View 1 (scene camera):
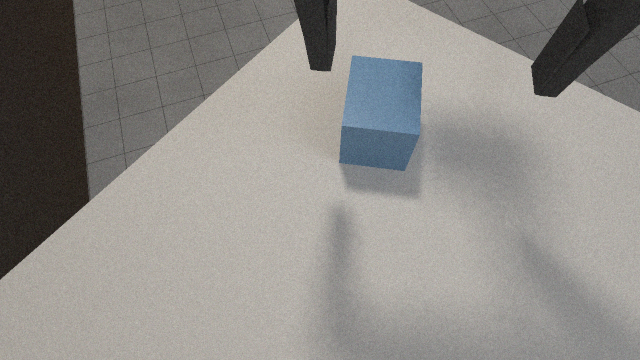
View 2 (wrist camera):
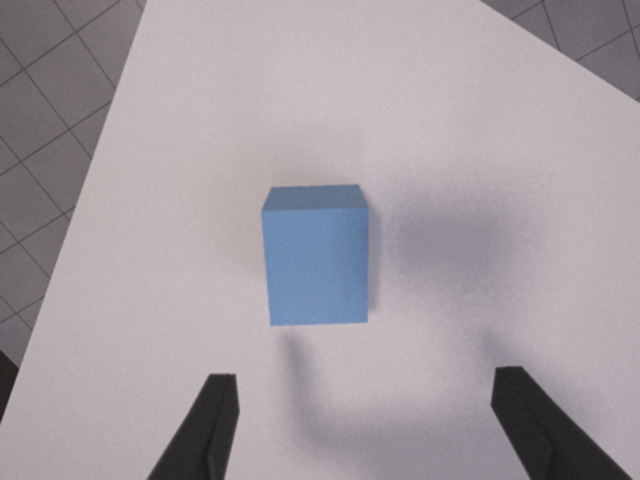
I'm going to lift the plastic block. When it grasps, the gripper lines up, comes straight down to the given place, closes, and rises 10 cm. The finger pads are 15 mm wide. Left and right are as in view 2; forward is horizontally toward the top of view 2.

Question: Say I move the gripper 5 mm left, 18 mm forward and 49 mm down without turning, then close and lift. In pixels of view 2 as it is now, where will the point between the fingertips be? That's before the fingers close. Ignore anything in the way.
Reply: (341, 274)

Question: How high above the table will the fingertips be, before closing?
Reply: 35 mm

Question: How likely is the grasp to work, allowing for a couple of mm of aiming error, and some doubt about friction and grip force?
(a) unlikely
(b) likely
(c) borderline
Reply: b
